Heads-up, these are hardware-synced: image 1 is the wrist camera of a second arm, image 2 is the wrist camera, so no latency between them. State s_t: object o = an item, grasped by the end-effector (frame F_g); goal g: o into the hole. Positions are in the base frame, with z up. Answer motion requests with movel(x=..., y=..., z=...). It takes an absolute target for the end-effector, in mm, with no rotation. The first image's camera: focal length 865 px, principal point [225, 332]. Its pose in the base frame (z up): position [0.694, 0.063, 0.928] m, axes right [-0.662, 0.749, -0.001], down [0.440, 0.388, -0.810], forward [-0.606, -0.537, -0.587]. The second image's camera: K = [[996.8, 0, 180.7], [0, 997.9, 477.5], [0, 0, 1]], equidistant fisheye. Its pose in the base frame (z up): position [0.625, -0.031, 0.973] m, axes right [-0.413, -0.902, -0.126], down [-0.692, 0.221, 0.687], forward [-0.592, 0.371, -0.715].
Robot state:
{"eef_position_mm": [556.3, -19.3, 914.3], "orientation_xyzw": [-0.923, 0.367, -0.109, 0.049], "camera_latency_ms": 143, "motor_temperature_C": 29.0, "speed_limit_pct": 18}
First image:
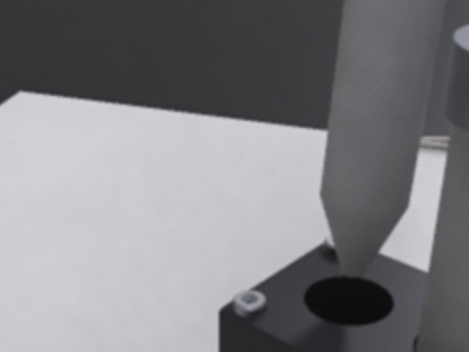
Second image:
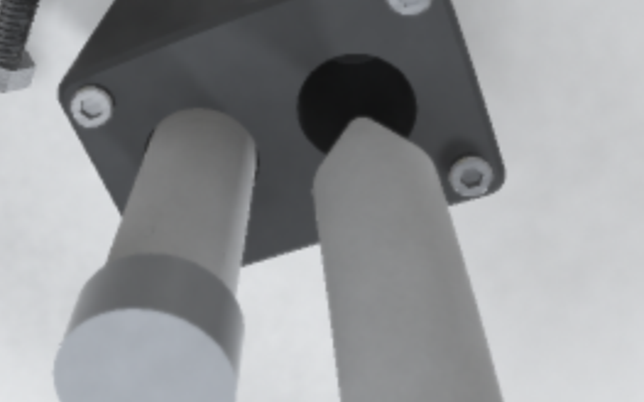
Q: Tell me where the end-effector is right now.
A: [556.3, -19.3, 914.3]

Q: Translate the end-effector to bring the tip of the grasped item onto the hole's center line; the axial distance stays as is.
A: movel(x=557.3, y=-19.0, z=914.3)
